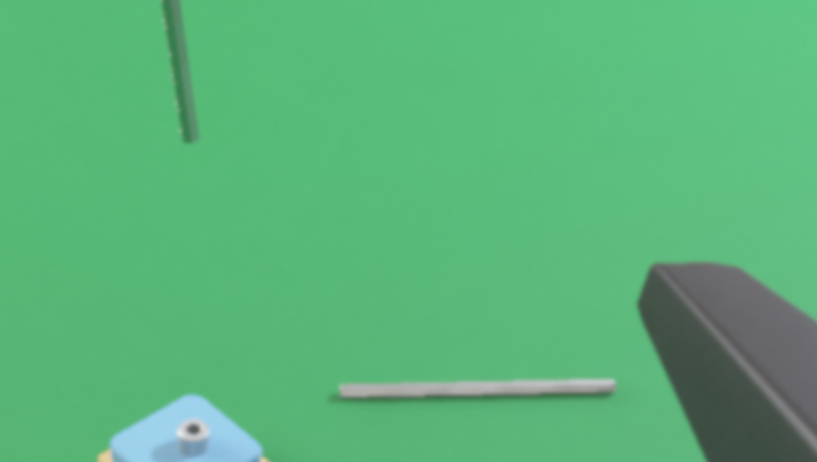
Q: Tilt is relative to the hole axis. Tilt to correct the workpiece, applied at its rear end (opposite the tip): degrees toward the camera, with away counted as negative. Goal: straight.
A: -2°

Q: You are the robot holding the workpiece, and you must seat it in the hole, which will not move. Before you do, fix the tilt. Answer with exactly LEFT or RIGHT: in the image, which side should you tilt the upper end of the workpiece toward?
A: RIGHT

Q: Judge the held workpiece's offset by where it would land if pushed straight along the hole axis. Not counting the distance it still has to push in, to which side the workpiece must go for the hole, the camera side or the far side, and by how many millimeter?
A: To the camera side, 2 mm.

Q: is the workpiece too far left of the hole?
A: yes
